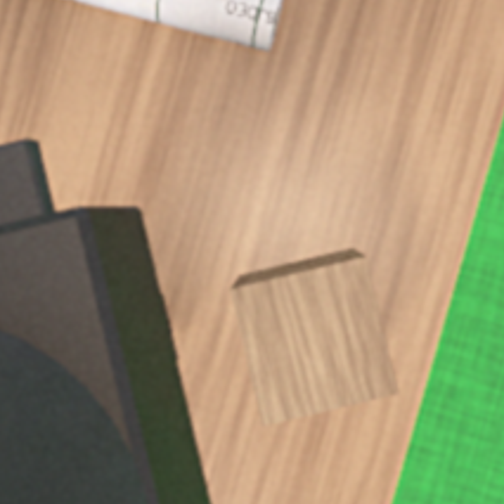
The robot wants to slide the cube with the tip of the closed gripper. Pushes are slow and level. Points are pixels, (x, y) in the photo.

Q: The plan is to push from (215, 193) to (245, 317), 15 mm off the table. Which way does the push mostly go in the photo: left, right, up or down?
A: down

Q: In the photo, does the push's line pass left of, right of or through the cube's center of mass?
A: Left of it

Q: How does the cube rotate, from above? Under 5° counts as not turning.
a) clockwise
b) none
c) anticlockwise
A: c
